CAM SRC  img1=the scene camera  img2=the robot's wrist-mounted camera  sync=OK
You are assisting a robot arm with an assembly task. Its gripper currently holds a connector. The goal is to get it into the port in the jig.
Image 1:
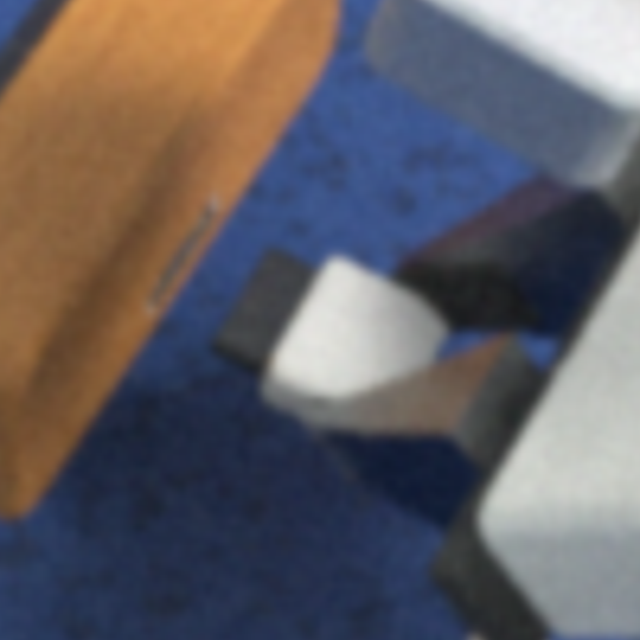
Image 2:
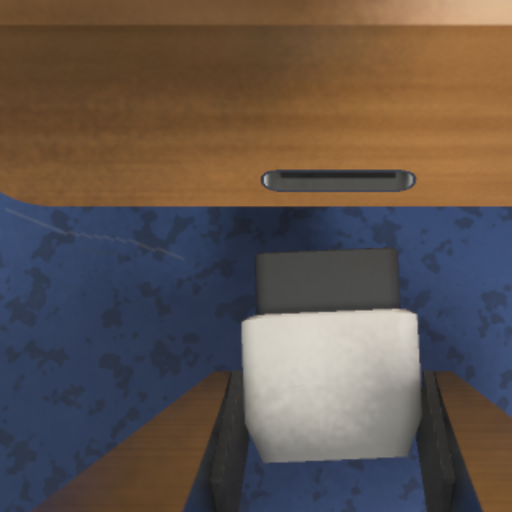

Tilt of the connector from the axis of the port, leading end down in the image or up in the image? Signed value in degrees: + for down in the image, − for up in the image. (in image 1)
-1
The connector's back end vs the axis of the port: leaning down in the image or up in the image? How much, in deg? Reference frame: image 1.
Down, 1°
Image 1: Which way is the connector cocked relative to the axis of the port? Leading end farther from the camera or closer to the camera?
Closer
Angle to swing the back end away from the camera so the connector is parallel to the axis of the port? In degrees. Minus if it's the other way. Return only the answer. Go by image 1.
-7
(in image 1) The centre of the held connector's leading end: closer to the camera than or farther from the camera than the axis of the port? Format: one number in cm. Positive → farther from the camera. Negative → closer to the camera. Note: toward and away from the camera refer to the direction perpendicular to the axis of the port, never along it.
0.08
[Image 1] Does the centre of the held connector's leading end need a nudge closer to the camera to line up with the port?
Yes
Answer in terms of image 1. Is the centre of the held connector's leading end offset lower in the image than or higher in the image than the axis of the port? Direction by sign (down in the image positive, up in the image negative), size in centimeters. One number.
0.28
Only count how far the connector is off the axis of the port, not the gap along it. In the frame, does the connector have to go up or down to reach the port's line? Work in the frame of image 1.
It has to go up in the frame.
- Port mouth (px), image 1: (183, 253)
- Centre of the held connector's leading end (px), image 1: (239, 298)
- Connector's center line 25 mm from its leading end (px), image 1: (381, 367)
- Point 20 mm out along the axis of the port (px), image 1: (295, 305)
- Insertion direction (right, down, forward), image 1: [-0.85, -0.40, 0.33]
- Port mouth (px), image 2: (338, 180)
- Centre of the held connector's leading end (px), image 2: (326, 254)
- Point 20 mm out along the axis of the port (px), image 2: (338, 304)
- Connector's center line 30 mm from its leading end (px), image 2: (334, 449)
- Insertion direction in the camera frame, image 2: [0.00, -0.98, 0.19]
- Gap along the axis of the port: 1.11 cm
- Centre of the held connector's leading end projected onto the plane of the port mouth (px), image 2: (326, 187)
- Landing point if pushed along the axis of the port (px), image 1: (177, 269)
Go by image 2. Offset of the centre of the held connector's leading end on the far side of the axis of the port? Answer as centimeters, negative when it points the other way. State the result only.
0.22
